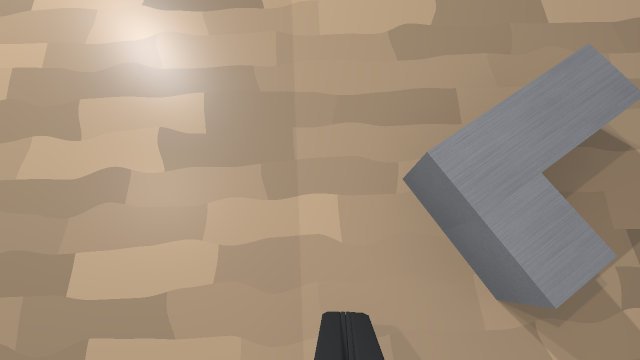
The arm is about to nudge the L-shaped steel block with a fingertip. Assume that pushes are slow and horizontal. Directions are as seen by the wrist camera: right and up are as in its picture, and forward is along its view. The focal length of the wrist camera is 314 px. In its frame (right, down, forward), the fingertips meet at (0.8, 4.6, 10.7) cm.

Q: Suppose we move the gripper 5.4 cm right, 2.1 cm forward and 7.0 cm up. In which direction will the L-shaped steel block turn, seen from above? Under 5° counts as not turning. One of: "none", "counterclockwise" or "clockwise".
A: clockwise

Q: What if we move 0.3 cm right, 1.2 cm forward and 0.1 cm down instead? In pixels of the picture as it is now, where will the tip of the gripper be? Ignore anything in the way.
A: (351, 304)

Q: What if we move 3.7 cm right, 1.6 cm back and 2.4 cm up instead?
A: (478, 255)

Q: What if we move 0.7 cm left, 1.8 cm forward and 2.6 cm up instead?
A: (323, 229)

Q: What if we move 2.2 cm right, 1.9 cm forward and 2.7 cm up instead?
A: (395, 228)
